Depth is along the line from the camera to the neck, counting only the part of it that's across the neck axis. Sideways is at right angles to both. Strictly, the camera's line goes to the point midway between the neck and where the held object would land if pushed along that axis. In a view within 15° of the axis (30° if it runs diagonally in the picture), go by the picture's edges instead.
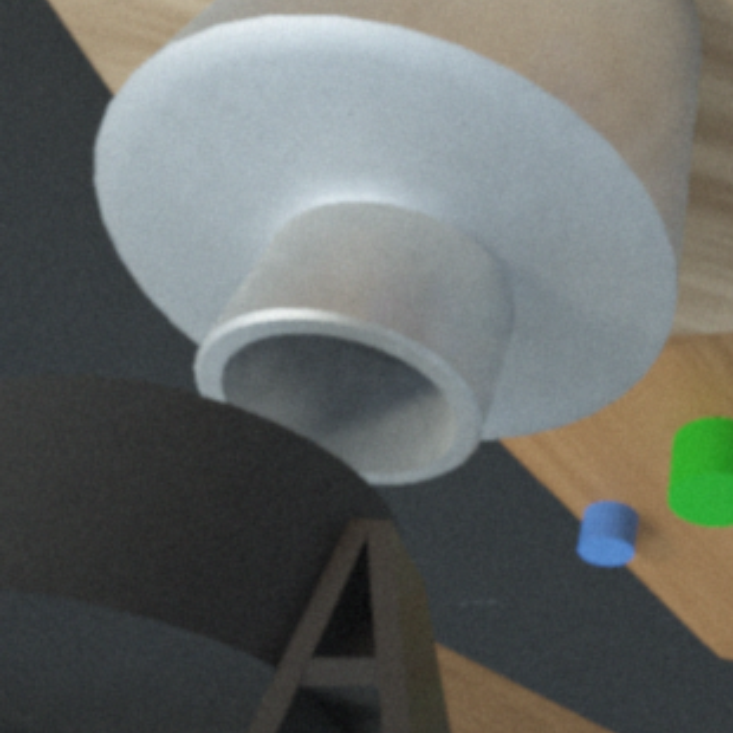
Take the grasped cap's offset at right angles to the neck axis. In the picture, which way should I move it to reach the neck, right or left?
right

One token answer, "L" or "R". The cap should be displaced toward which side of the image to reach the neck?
R

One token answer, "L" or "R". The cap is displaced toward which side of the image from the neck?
L

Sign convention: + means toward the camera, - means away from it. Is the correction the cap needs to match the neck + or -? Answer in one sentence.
The correction is -.

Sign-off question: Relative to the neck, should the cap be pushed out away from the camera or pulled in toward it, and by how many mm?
Out away from the camera, 12 mm
